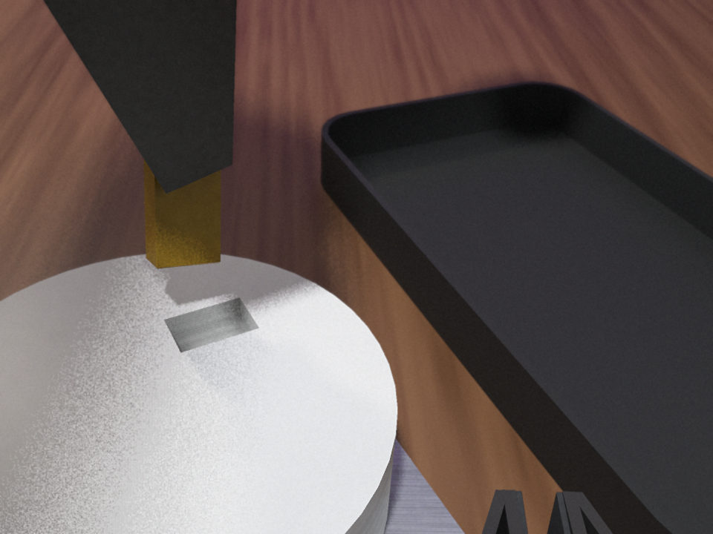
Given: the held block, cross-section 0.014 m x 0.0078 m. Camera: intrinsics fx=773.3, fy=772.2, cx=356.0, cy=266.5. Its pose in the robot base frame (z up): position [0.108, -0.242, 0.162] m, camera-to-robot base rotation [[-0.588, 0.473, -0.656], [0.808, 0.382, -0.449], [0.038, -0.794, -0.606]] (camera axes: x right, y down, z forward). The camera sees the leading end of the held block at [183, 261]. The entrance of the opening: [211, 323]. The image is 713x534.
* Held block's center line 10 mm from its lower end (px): [182, 216]
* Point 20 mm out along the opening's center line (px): [204, 252]
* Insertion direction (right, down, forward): [-0.04, 0.79, 0.61]
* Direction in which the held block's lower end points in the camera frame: [-0.05, 0.96, 0.28]
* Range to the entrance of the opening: 17.7 cm
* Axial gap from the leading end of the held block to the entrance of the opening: 1.5 cm
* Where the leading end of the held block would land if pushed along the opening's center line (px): [189, 312]

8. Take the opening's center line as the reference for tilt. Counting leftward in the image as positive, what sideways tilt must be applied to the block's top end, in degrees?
6°

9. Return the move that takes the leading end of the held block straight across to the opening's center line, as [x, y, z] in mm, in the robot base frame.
[-0.2, 6.7, 0.0]

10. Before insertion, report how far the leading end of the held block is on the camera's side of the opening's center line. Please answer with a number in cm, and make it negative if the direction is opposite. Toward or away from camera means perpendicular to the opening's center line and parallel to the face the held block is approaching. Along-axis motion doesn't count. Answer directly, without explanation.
-0.5

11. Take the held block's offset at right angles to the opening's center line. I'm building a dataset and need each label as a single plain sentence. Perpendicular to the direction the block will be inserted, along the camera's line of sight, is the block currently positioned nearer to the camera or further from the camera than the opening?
It is positioned further from the camera.

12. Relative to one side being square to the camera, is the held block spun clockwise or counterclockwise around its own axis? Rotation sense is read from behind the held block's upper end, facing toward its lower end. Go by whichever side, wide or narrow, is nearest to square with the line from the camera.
Counterclockwise

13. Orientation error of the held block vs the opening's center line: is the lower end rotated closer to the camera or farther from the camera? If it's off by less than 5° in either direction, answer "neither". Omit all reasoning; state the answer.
Closer

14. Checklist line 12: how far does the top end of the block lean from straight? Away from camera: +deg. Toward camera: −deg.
21°

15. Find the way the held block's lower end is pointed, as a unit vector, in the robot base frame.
[0.30, 0.20, -0.93]
